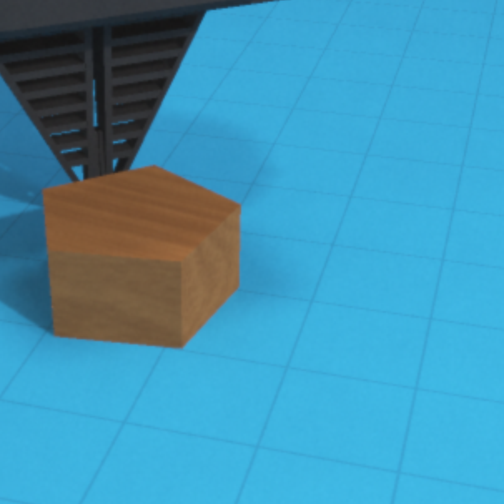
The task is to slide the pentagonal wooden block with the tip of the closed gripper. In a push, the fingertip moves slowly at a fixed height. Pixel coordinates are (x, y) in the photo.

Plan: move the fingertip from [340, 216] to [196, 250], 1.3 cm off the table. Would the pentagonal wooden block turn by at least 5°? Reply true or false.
true
